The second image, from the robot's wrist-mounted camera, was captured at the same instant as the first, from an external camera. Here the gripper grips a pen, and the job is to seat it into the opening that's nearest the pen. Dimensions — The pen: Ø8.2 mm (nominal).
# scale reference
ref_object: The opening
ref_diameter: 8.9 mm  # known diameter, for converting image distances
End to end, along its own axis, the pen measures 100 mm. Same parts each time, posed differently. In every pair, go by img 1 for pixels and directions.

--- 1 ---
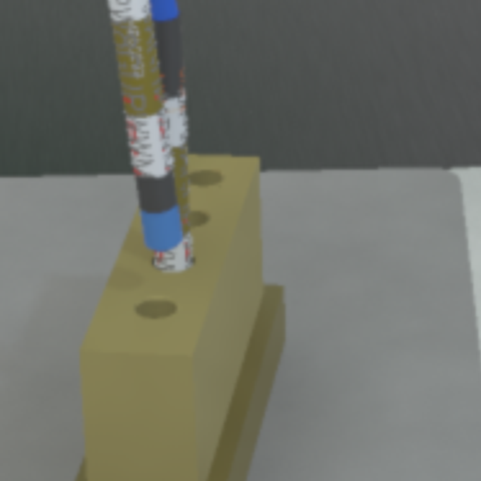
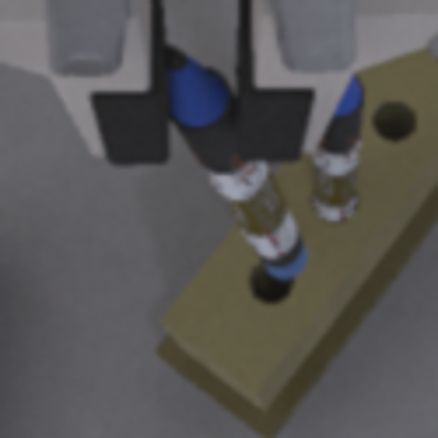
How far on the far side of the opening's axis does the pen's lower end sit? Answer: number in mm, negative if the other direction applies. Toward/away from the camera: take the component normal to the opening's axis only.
2.8
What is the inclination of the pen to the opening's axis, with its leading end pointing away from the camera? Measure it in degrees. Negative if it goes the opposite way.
2
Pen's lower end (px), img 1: [164, 244]
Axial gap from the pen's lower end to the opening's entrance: 13.5 mm

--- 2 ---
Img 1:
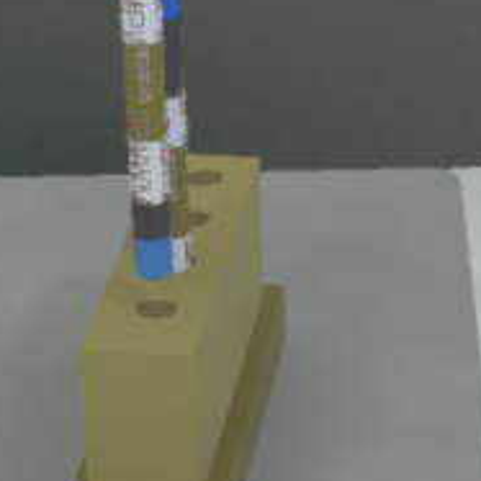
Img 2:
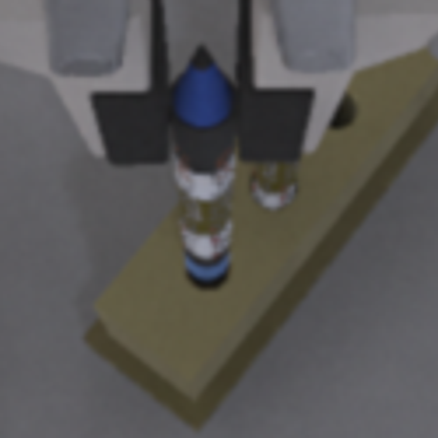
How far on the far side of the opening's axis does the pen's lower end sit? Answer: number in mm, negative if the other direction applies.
-0.1
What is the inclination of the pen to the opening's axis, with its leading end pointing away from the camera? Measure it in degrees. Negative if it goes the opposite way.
0
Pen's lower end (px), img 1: [154, 273]
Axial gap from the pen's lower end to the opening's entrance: 8.2 mm
